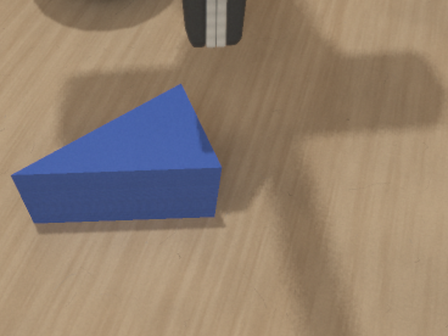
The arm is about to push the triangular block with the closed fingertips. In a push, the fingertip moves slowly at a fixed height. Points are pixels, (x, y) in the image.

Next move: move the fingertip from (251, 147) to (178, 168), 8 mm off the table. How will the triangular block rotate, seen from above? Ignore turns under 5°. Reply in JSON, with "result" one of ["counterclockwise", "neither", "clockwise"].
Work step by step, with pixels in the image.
In the image, it goes mostly left.
The center of mass is at (142, 167). Projected to the push's height, it's at (143, 179).
The push's line passes through the center of mass.
Pushing left, through the center of mass, slides it with almost no turn.
Answer: {"result": "neither"}
